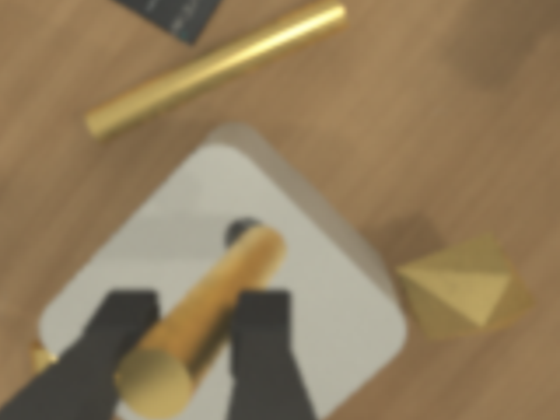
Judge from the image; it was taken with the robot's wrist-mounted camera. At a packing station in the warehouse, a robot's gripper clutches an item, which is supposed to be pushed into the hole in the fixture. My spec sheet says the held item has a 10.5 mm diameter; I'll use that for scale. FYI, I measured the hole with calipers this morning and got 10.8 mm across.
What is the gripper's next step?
Tilt the item's rear end 9 deg to the right, pivoting on its leading end. Move the item 3.9 mm to the left and 0.8 mm toward the bottom of the picture. Then slide it straight in.
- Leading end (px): (262, 249)
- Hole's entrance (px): (247, 240)
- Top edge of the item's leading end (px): (262, 225)
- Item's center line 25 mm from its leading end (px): (237, 280)
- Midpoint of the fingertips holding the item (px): (199, 313)
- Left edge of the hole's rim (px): (223, 240)
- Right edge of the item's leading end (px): (286, 250)
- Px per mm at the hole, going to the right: 4.4
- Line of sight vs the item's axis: 17 deg
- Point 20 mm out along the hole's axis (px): (241, 263)
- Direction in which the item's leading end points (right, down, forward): [0.23, -0.30, 0.93]
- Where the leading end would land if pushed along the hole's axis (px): (264, 237)
